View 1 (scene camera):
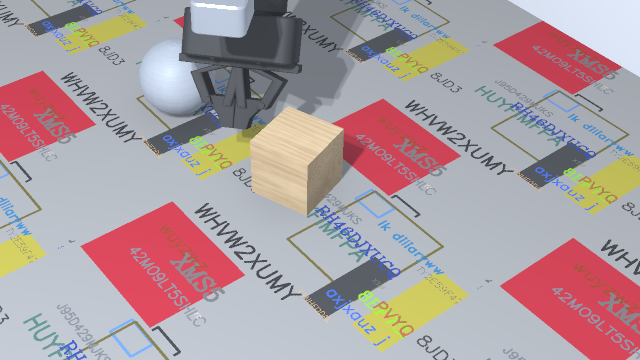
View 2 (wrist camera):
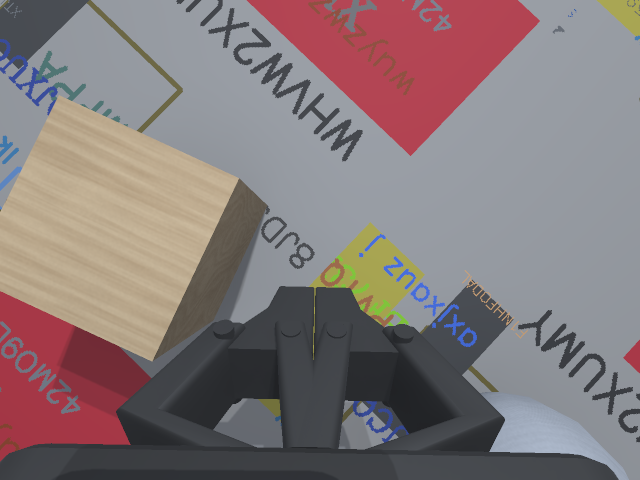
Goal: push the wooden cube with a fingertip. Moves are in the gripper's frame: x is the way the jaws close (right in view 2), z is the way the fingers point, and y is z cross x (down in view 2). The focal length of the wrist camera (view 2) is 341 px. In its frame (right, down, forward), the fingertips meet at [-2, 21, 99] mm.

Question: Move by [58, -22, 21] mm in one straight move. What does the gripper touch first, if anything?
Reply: Nothing

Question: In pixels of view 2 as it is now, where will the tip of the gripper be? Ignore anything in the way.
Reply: [502, 217]

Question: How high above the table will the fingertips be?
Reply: 25 mm

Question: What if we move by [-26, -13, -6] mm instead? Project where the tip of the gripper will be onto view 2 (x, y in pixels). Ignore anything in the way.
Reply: [211, 285]

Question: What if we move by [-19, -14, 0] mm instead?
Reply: [244, 271]
